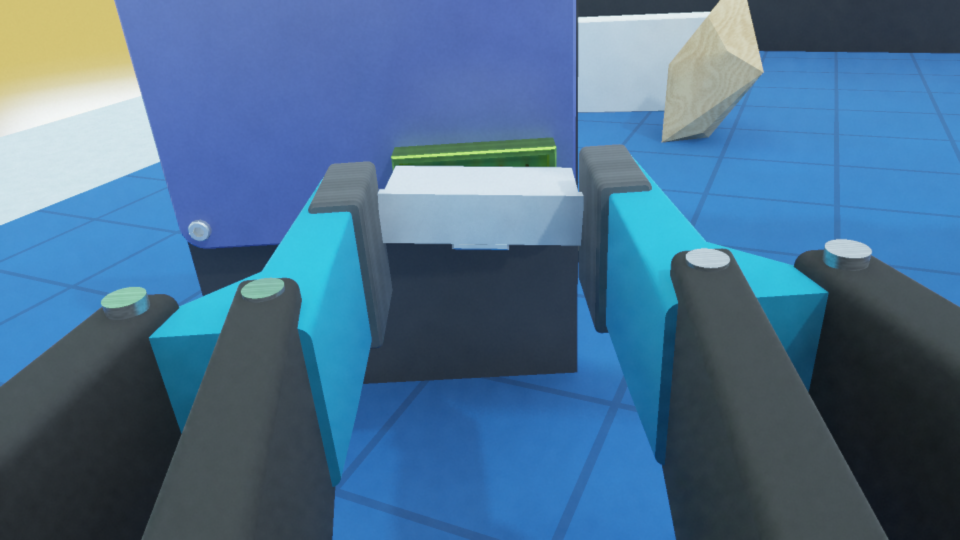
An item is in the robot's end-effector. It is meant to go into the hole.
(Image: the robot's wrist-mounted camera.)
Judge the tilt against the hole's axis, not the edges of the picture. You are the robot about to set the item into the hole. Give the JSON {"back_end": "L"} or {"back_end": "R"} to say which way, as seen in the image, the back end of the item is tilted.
{"back_end": "L"}

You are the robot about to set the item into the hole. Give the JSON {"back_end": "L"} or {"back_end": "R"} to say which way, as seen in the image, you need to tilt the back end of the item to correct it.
{"back_end": "R"}

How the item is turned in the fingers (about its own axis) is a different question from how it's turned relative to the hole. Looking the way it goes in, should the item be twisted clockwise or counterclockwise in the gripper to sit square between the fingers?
It should be twisted counterclockwise in the gripper.

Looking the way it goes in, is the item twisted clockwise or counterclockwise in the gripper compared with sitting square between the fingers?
It's twisted clockwise in the gripper.

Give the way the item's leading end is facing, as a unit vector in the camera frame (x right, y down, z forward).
[0.03, -0.44, 0.90]

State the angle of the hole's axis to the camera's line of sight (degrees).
20°

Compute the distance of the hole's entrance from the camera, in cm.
15.5 cm

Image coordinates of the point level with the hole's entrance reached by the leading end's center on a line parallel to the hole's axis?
(482, 152)

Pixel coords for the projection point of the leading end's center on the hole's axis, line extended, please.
(474, 216)

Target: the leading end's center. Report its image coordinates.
(483, 187)

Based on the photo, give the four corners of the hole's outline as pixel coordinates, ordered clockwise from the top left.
(398, 163), (549, 154), (550, 191), (403, 200)

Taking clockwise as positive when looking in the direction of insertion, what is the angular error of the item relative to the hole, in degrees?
4°

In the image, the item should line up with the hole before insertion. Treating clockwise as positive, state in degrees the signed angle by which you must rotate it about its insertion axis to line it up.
-4°

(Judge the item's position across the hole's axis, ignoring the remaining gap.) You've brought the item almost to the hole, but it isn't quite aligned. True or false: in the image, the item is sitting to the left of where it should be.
False

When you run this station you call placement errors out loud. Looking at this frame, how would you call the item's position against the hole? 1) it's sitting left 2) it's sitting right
2

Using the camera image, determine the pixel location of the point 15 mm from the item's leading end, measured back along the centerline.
(480, 216)

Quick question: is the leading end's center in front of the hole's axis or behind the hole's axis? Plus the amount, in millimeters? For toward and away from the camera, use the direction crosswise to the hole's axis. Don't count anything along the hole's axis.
In front, 5.8 mm

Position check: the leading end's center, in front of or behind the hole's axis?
In front

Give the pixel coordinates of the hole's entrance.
(475, 177)
